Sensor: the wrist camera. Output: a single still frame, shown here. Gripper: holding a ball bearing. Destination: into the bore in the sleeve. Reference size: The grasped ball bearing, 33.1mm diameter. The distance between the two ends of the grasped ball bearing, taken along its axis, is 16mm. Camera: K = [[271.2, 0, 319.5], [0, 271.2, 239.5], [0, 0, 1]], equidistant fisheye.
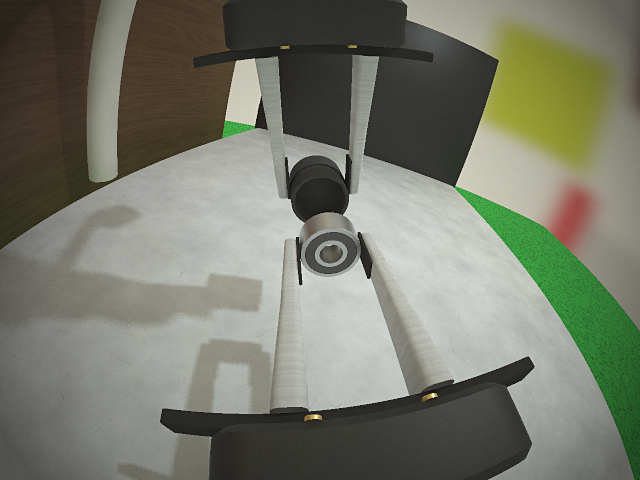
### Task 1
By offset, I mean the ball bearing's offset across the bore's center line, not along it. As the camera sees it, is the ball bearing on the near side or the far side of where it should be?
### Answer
the far side

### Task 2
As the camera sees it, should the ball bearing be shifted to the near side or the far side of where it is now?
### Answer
the near side

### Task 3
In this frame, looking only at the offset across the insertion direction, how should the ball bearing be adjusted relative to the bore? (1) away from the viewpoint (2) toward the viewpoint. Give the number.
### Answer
2
